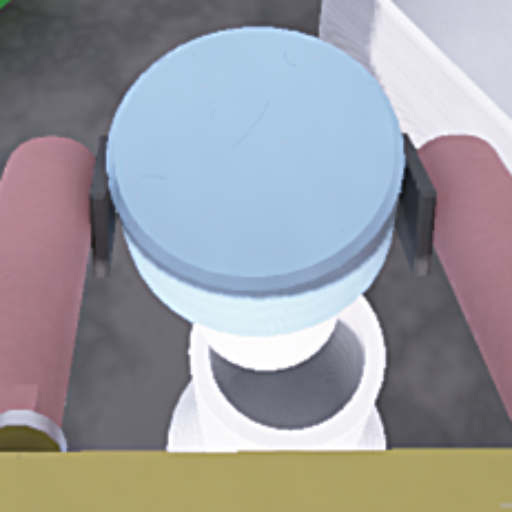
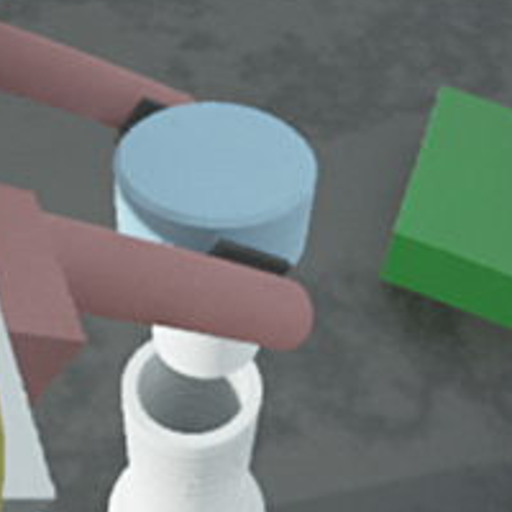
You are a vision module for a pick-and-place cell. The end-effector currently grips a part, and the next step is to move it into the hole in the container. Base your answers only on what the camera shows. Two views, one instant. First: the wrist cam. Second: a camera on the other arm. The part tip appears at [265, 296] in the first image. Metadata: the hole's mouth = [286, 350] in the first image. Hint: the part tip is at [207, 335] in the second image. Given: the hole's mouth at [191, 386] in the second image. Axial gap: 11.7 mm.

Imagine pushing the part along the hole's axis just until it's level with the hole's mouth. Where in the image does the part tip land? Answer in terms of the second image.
[205, 369]

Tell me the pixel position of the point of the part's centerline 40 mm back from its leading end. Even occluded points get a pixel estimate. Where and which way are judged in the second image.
[214, 173]

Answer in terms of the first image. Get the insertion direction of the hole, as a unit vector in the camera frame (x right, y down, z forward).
[0.05, 0.50, 0.86]

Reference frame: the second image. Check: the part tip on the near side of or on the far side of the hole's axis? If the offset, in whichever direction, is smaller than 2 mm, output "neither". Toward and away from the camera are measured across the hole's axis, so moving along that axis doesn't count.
Far side

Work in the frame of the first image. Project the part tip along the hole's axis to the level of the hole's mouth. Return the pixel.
[264, 323]

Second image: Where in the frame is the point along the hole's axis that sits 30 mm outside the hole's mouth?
[194, 291]

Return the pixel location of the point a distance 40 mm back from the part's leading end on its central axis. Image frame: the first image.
[254, 161]

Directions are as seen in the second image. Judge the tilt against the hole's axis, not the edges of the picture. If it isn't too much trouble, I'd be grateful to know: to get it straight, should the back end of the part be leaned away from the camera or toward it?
Toward

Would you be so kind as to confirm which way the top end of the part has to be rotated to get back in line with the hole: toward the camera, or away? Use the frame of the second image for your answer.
Toward

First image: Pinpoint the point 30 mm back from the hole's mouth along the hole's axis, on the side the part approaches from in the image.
[294, 276]

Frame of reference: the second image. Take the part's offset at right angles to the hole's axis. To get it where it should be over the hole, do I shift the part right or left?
left

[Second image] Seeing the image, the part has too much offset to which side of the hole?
The right
